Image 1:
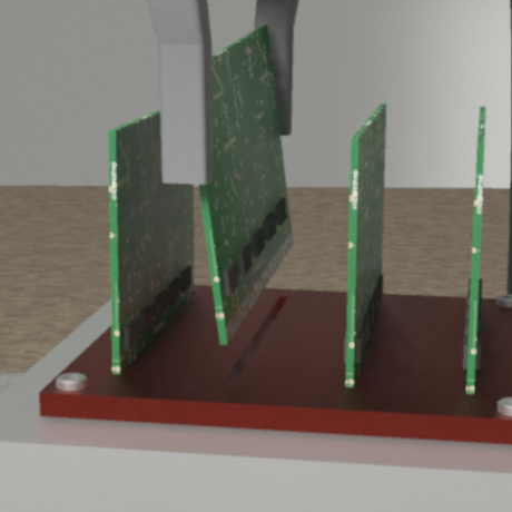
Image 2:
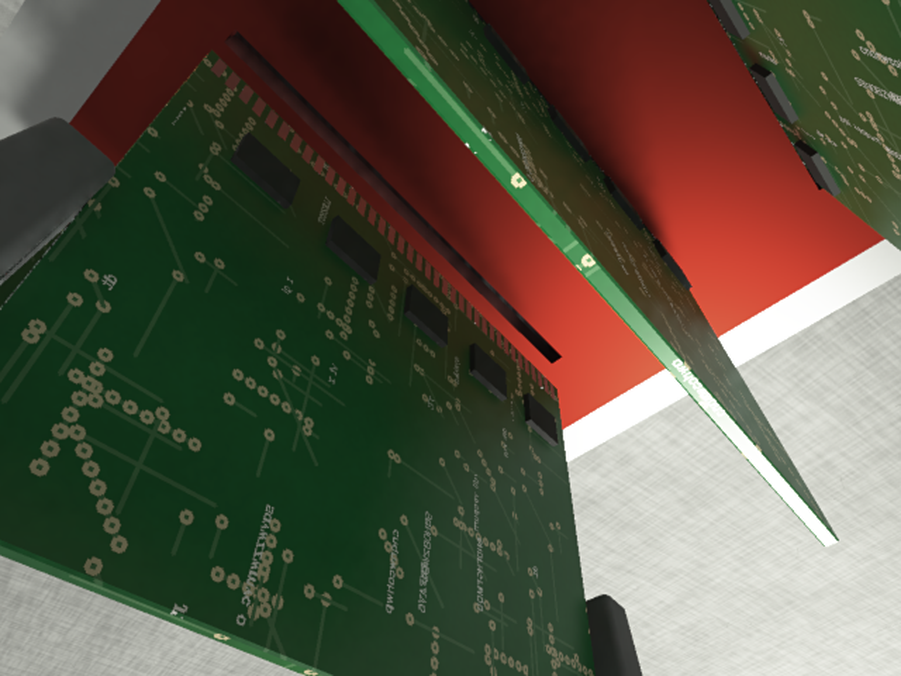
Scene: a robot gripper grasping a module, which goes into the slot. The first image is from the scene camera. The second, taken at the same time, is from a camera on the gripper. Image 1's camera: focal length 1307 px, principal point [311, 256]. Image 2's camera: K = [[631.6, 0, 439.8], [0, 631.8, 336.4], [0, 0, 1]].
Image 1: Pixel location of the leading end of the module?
[261, 289]
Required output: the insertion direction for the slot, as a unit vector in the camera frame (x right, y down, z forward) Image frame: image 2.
[0.01, -0.58, 0.81]
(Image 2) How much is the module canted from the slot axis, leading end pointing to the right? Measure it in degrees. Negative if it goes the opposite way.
+0.6
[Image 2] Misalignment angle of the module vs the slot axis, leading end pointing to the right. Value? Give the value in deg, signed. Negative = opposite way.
+0.6
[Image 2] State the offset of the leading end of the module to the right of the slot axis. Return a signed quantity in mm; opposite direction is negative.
0.0
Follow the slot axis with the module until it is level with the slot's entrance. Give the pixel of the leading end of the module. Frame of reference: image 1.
[260, 333]
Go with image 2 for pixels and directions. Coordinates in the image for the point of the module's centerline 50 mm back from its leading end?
[383, 577]
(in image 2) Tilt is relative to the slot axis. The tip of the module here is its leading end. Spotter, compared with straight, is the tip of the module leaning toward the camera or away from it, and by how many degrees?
Toward the camera, 8.2°
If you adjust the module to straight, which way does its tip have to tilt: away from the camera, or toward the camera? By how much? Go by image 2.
Away from the camera, 8.2 degrees
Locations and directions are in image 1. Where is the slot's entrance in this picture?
[260, 333]
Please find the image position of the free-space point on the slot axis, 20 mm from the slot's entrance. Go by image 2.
[413, 286]
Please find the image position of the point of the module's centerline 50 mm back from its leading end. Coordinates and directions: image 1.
[235, 89]
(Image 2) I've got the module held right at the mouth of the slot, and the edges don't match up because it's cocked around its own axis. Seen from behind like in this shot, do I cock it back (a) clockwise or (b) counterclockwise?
b
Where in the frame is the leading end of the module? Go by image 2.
[416, 256]
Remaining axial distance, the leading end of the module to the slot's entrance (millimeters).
11.3 mm
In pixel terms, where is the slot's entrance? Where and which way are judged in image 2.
[419, 223]
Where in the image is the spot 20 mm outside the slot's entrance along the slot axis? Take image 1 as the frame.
[261, 254]
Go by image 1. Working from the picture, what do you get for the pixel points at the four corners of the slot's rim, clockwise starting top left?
[279, 296], [288, 297], [237, 379], [226, 378]
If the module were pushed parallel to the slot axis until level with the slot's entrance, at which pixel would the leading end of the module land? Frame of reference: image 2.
[419, 223]
